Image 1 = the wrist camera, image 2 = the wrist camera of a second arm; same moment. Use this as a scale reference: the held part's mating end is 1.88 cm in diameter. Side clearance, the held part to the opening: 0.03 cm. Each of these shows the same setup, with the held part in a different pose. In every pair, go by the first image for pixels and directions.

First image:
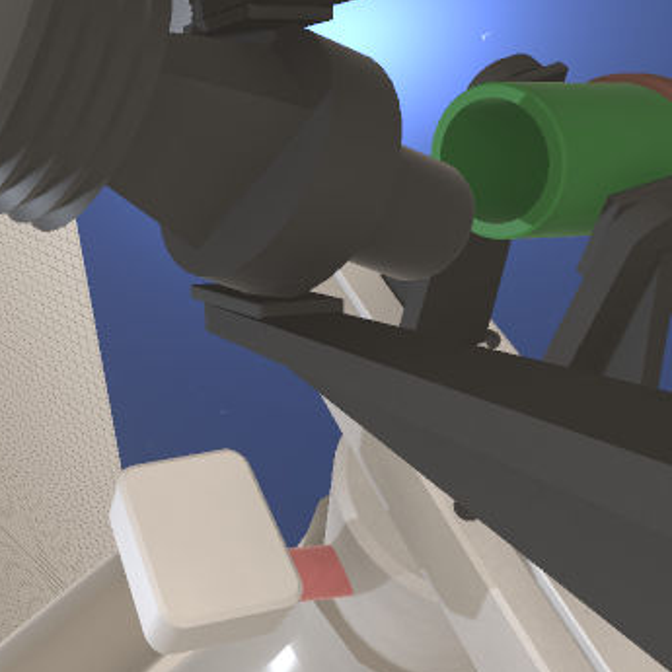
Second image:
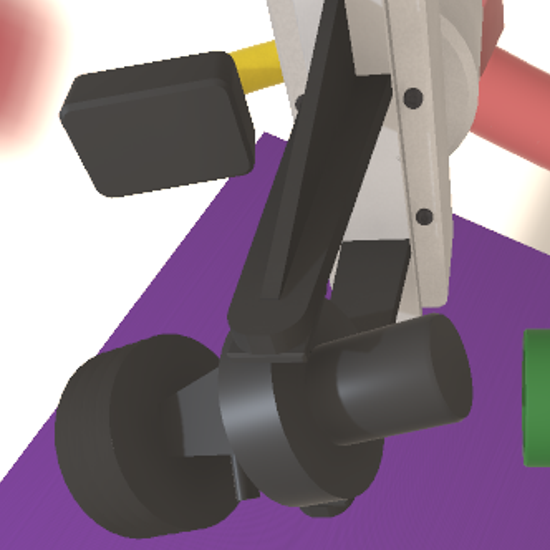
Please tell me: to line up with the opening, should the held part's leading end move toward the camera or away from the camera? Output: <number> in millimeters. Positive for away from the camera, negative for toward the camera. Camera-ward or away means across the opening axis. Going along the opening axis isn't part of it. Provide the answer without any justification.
-1.6

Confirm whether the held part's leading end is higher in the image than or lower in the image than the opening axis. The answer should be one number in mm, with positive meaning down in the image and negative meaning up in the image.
8.9

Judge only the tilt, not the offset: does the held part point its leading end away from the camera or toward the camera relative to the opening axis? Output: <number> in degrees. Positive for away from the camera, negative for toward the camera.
3.2

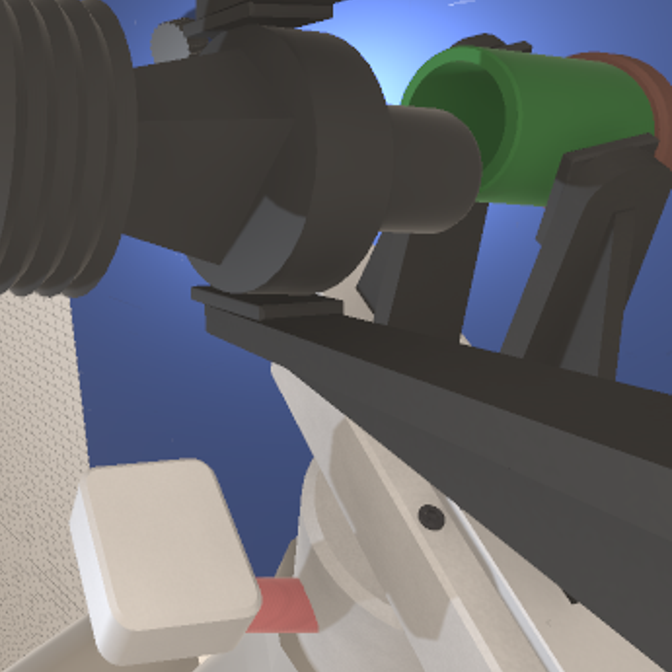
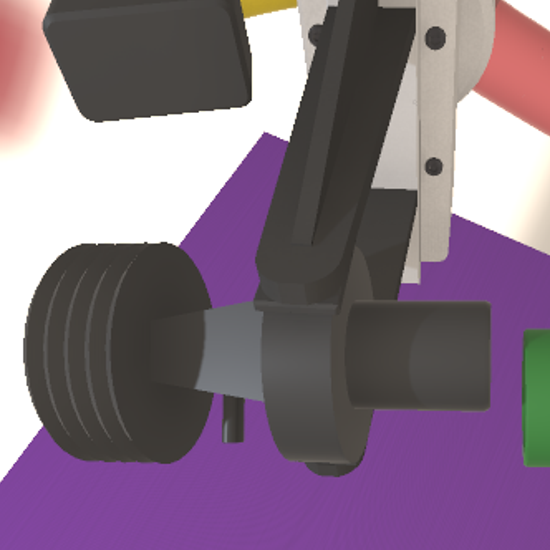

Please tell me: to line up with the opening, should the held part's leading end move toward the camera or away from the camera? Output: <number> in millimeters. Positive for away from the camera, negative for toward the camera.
3.3

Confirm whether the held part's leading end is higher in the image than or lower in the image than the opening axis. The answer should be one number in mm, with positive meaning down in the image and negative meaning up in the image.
7.7

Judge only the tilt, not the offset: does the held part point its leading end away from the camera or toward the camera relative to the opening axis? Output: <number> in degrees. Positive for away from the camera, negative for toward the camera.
0.6

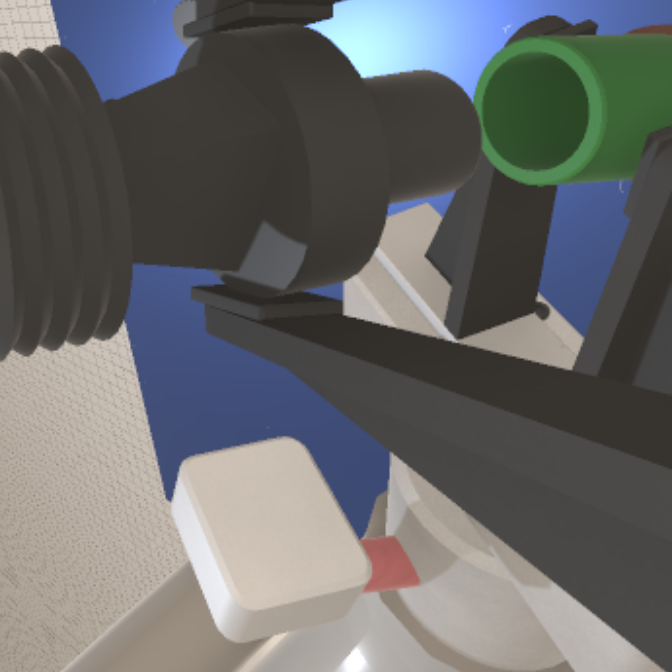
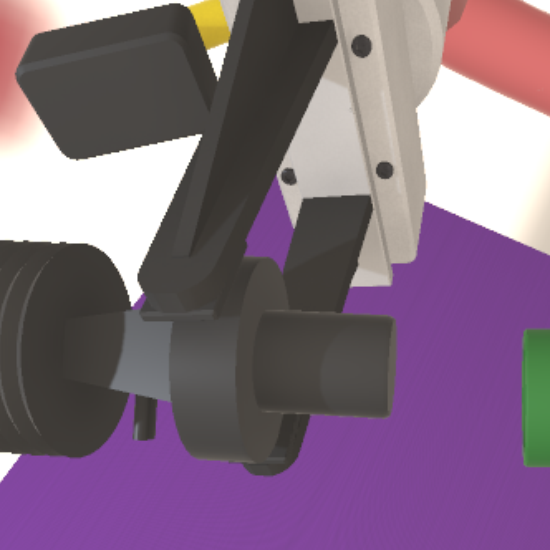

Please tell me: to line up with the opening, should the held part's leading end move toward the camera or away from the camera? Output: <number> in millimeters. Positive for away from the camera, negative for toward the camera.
5.1

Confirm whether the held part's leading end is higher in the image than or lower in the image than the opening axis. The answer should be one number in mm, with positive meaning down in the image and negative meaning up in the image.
2.4

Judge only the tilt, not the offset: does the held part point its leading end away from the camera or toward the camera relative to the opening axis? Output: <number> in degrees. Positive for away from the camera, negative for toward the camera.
-0.6

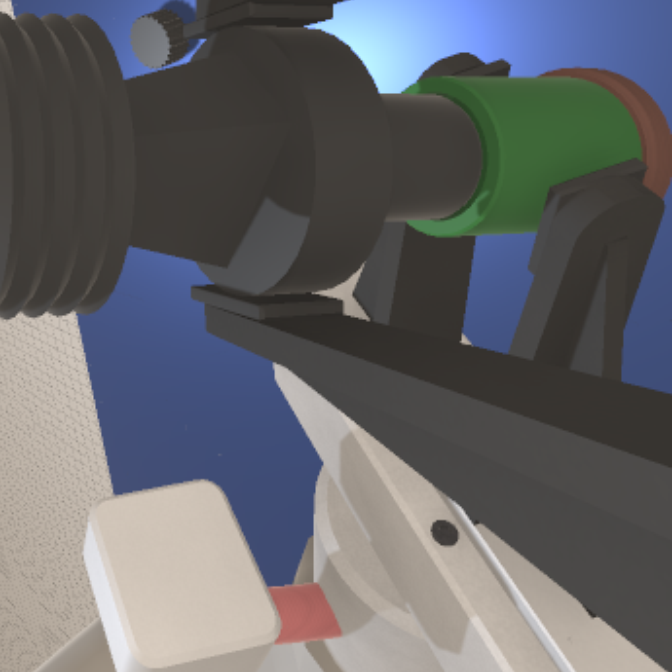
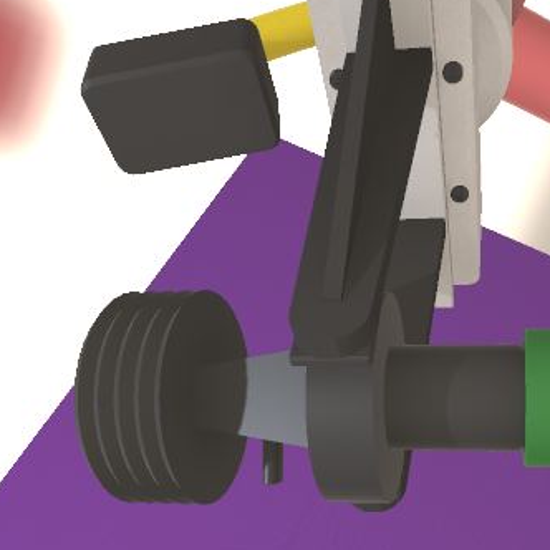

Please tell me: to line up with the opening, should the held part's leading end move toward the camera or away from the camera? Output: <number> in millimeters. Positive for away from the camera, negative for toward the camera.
0.0

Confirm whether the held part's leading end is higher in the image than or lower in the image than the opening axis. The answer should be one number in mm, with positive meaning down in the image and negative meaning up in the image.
0.0

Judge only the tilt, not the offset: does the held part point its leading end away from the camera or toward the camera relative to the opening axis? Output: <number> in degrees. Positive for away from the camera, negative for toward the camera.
0.0

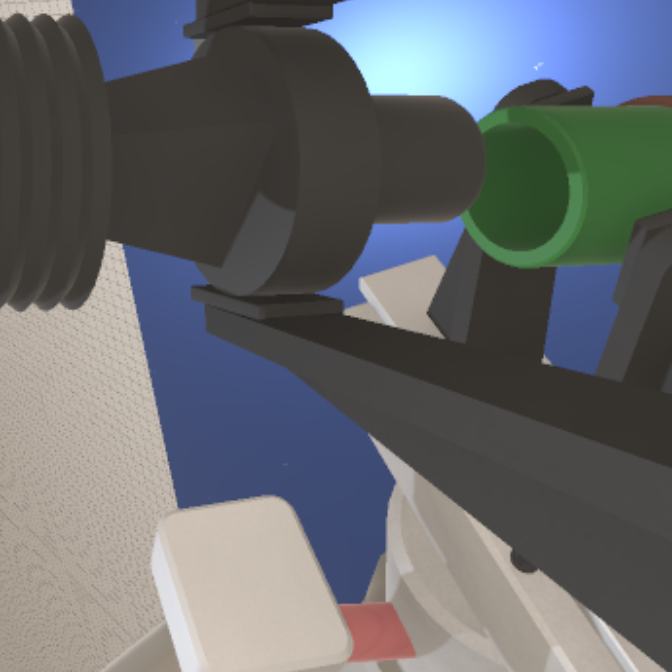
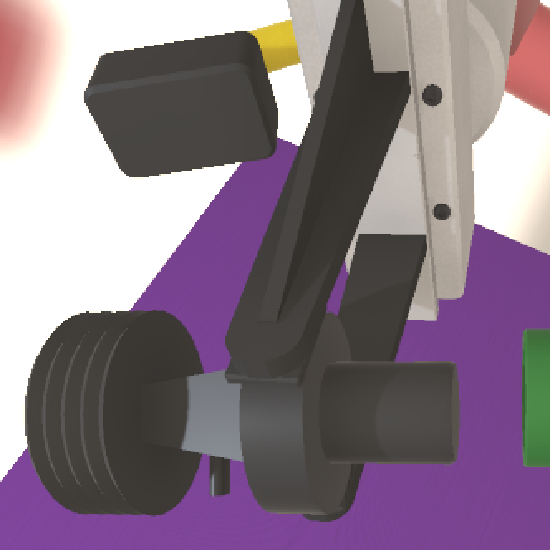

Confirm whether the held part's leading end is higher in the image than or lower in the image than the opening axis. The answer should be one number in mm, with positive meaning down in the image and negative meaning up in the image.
-4.4

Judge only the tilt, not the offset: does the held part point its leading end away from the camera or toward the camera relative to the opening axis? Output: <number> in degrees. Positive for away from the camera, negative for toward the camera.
0.2

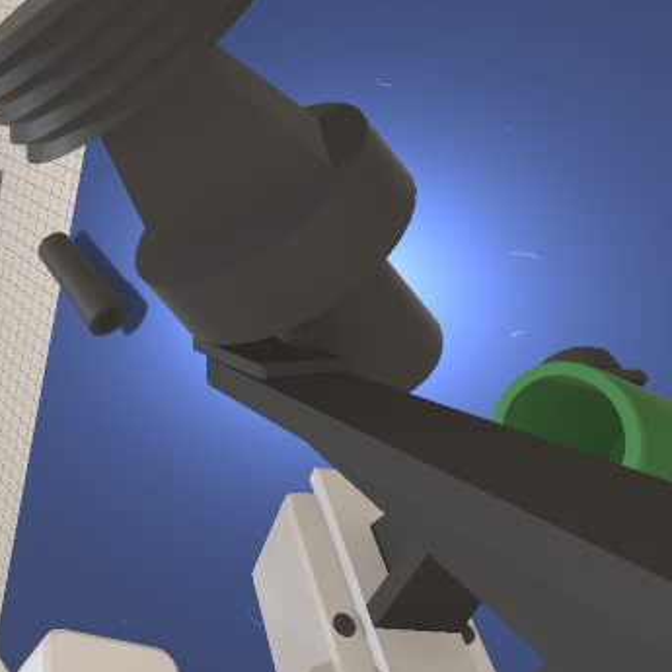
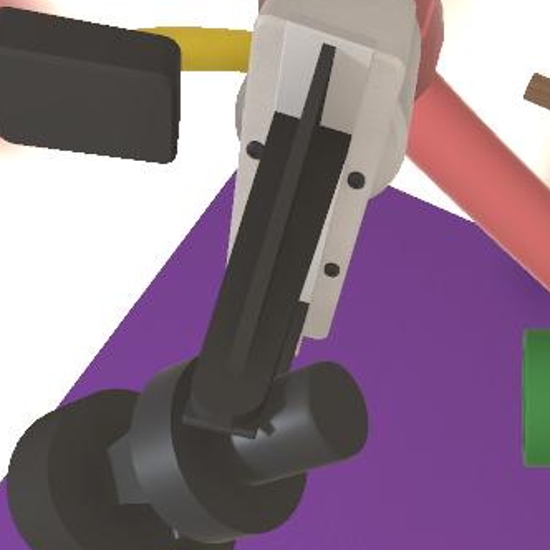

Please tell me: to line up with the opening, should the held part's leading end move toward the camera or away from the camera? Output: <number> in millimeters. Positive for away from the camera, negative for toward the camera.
-1.5

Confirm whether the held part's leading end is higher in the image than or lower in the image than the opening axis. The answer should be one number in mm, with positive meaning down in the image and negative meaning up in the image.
-1.2

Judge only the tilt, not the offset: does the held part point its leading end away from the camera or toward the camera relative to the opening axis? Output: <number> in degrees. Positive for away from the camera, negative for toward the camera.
-0.8
